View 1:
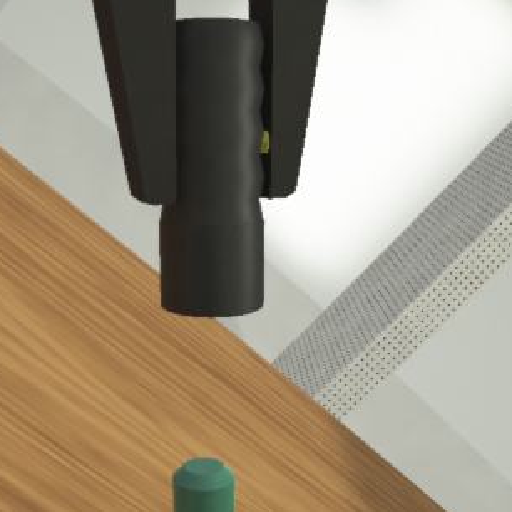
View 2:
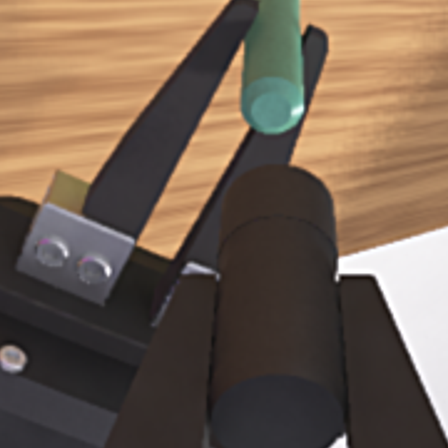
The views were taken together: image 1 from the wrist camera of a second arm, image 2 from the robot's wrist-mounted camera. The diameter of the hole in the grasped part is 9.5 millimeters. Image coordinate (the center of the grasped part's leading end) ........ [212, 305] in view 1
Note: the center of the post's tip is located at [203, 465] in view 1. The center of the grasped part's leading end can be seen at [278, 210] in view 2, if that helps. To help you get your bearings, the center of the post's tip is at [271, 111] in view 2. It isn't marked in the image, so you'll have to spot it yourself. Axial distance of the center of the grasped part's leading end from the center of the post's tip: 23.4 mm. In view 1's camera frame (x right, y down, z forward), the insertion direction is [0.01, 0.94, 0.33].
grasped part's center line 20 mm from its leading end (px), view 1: [211, 151]
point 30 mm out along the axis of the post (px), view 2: [269, 234]
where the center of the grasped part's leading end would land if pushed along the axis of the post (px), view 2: [278, 117]
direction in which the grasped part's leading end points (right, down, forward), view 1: [0.01, 0.94, 0.33]
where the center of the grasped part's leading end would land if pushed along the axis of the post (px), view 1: [212, 467]

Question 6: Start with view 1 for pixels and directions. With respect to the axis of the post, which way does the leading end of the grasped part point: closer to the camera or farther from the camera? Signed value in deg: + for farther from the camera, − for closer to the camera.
0

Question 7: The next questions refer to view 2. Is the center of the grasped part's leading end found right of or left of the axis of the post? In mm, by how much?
1 mm right

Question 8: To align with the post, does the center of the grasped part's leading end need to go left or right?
left
